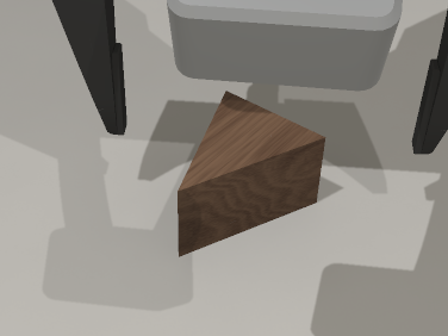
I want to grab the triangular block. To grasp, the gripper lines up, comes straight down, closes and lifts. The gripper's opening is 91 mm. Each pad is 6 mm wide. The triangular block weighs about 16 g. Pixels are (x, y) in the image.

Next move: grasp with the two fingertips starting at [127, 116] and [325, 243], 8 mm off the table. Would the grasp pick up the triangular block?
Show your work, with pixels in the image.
Way in: clear.
The fingers overlap it by 21 mm from their tips.
Width at the pads: 27 mm
Once gripped, the pads press on it about 20° from head-on.
Weight: about 16 g
Center of mass: [242, 171], 1 mm horizontally from the middle of where it's gripped
The pads can hold that.
Answer: Yes
